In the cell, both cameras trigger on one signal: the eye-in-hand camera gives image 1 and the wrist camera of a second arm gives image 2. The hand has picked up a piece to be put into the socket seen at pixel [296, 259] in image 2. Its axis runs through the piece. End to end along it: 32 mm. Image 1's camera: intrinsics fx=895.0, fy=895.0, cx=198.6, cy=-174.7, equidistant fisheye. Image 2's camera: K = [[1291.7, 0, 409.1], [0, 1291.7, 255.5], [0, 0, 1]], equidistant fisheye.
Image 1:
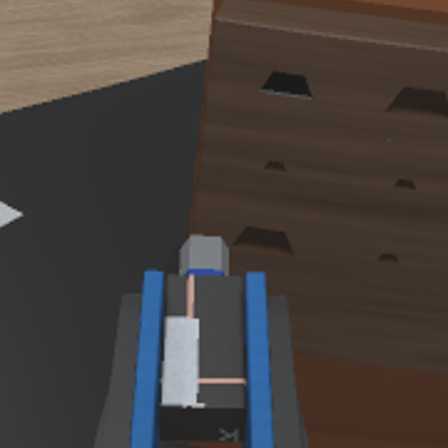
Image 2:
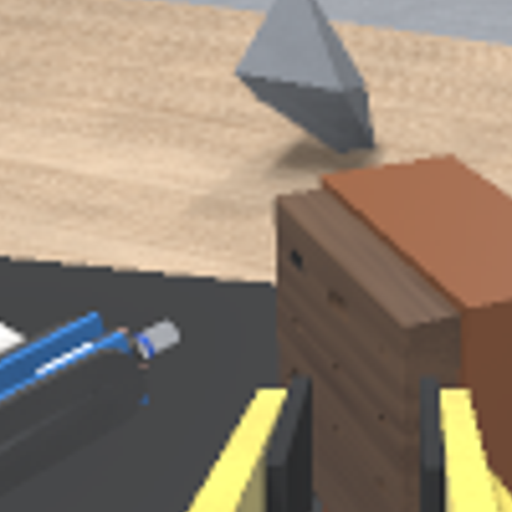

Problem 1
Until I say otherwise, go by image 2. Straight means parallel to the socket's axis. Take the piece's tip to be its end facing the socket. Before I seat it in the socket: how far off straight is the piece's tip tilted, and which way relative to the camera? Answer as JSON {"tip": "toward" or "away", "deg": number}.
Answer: {"tip": "away", "deg": 5}
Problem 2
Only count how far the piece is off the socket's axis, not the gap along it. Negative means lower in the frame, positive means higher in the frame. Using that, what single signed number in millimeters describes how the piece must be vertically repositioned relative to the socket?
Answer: +10.0 mm
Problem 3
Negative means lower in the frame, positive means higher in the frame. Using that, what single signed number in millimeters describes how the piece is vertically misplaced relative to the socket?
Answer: -10.0 mm
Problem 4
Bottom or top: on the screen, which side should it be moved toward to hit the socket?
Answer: top
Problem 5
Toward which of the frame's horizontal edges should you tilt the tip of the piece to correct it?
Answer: Toward the bottom edge
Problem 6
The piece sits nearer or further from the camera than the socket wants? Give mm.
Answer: Further, 13.4 mm.
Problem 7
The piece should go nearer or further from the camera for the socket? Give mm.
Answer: Nearer, 13.4 mm.
